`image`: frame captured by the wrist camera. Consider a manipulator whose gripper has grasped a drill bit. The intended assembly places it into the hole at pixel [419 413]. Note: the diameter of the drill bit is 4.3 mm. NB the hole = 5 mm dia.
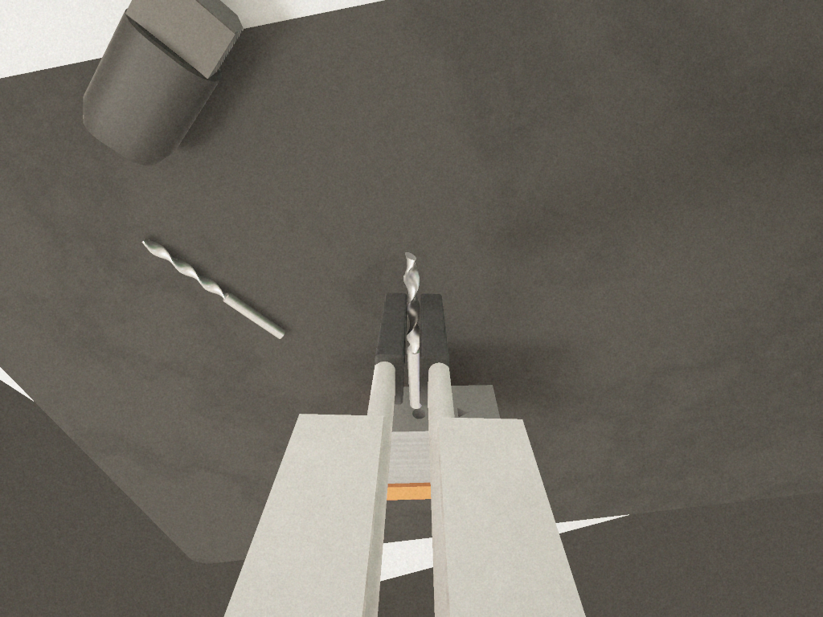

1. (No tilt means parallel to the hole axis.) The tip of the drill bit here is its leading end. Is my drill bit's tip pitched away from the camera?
Yes.

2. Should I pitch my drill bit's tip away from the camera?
No.

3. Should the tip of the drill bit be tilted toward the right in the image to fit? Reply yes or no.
no

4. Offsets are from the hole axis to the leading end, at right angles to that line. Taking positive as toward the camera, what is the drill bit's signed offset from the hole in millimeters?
+5.6 mm

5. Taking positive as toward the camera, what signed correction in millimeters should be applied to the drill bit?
-5.6 mm

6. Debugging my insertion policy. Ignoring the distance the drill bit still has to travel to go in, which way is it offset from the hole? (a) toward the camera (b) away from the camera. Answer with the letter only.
a

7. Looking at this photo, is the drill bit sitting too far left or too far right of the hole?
It's sitting too far left.

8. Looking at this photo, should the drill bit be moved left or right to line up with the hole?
It should be moved right.
